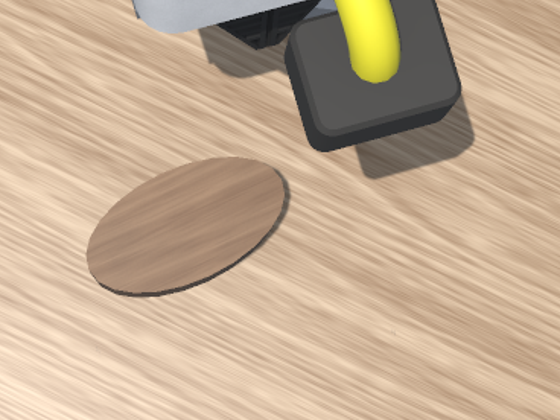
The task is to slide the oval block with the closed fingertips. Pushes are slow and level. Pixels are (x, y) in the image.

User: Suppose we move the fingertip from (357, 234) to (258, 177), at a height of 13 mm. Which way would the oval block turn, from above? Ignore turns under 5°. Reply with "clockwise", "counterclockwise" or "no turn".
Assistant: counterclockwise
